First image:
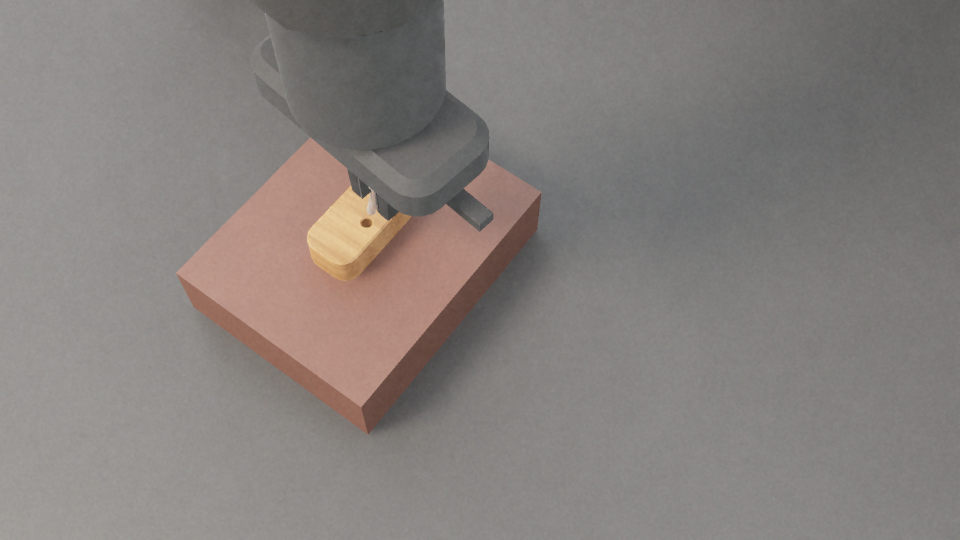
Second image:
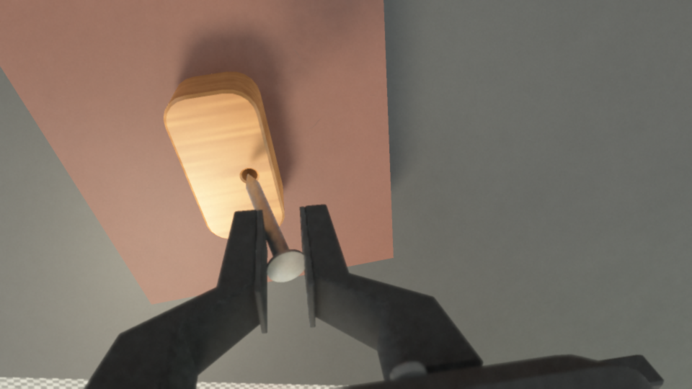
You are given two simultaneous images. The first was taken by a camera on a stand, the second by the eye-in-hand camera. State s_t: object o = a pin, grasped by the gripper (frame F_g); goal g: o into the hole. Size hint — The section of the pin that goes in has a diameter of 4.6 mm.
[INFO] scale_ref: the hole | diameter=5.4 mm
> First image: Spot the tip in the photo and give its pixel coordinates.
(370, 215)
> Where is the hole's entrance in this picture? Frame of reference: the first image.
(366, 222)
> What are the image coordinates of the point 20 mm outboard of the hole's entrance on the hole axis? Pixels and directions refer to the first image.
(363, 201)
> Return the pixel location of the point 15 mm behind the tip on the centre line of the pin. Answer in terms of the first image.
(372, 204)
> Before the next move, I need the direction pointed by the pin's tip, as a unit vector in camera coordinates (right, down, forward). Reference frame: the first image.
[-0.18, 0.29, 0.94]
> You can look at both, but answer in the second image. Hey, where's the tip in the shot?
(248, 174)
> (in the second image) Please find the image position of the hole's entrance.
(249, 176)
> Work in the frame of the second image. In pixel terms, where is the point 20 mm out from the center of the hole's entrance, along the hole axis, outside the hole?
(247, 211)
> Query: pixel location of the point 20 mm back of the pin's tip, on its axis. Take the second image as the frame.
(262, 209)
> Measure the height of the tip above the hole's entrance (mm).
3.6
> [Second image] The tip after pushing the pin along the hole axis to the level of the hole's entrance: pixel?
(248, 169)
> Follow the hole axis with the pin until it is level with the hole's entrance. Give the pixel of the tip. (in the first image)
(370, 218)
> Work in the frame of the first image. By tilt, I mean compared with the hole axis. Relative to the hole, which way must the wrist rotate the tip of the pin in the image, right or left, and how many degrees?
Right, 8 degrees
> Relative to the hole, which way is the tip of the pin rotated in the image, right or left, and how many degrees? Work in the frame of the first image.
Left, 8 degrees
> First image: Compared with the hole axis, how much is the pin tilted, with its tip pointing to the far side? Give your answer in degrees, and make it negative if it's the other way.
+12
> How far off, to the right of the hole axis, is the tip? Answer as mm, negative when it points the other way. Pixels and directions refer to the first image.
+2.3
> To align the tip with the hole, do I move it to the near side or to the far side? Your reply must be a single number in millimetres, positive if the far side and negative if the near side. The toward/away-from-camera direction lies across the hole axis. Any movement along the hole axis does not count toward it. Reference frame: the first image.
-1.6
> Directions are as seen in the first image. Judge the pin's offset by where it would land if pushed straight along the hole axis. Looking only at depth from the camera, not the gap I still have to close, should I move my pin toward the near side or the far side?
Toward the near side.
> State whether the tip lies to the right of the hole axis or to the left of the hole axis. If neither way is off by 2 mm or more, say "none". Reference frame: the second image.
none
